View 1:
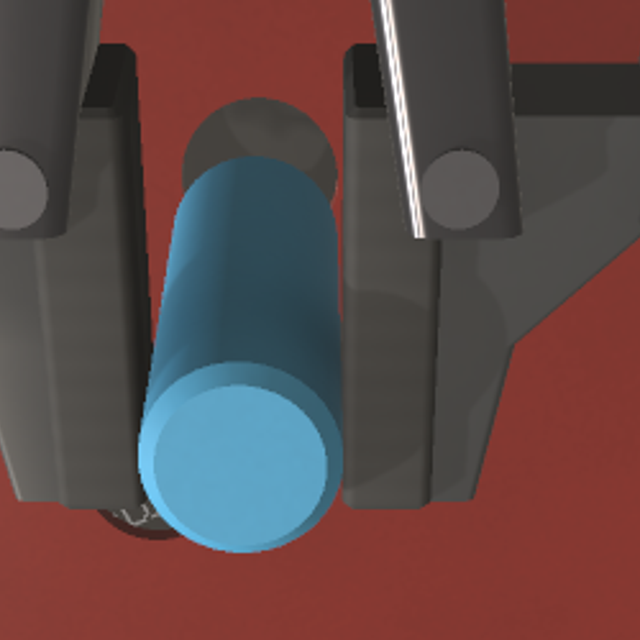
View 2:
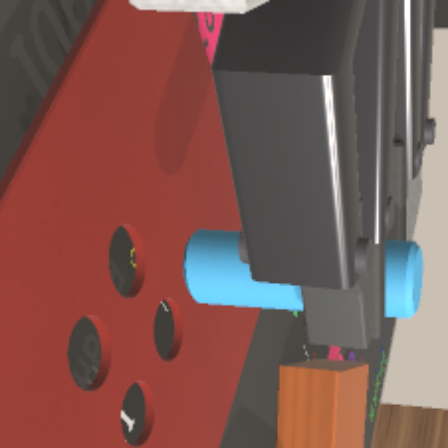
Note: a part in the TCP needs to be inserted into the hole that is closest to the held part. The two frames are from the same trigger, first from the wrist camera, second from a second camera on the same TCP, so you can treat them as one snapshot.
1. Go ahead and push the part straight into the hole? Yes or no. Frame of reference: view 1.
Yes. It's lined up and straight, so push it straight in.
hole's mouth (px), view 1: (259, 179)
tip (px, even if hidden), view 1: (255, 236)
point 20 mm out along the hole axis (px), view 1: (253, 267)
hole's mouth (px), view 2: (128, 261)
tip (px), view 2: (196, 266)
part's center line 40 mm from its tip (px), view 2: (414, 280)
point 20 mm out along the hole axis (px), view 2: (231, 268)
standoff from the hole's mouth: 13 mm
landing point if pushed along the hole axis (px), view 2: (128, 261)
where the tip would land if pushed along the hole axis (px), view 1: (259, 179)

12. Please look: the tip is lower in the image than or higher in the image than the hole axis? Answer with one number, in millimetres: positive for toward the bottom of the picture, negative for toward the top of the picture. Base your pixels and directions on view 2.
0
